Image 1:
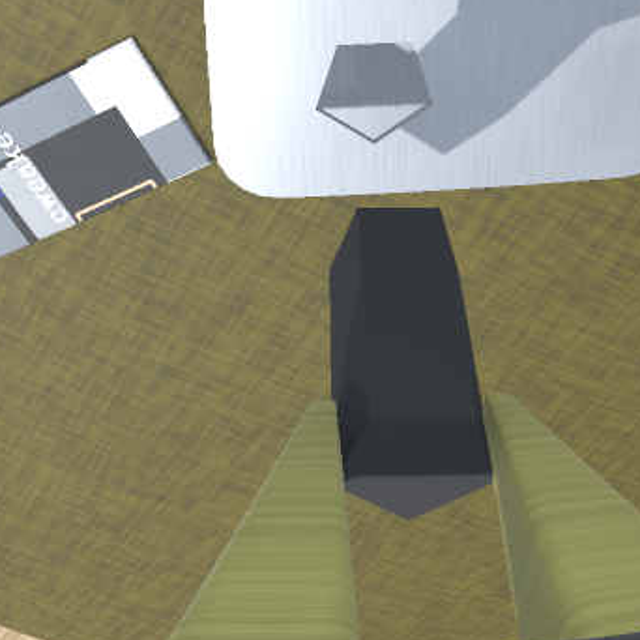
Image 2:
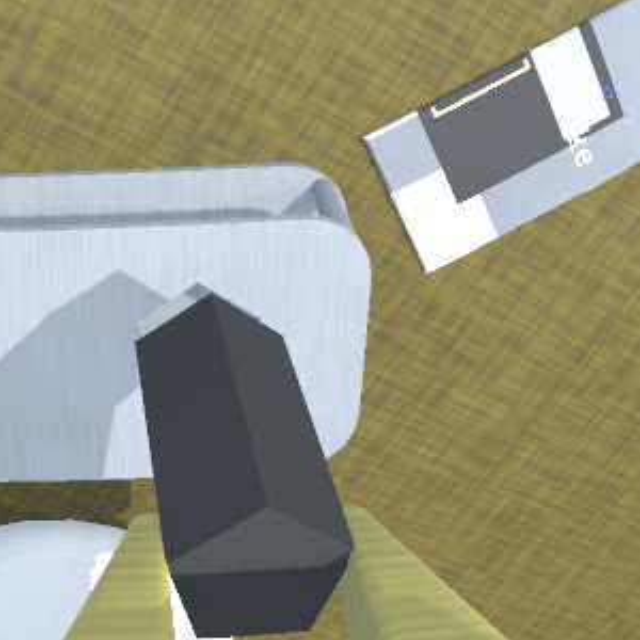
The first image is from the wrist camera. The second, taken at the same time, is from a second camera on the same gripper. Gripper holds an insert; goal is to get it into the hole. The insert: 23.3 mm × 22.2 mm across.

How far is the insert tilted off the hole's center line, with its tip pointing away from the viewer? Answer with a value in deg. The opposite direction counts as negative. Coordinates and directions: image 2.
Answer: 0.9

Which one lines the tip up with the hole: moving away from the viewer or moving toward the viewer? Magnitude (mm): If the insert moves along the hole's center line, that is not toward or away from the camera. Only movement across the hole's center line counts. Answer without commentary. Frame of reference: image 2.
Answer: 16.9 mm away

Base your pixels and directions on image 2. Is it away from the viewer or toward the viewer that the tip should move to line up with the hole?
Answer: away

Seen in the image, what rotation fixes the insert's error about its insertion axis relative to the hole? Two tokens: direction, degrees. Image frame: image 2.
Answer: anticlockwise 2.0

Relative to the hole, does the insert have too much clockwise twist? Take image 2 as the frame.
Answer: Yes.
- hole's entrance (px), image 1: (374, 89)
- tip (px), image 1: (395, 252)
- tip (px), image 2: (208, 359)
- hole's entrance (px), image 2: (197, 338)
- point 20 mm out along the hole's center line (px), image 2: (206, 401)
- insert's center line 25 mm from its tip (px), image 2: (230, 455)
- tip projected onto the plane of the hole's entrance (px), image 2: (192, 261)
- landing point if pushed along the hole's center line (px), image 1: (378, 163)
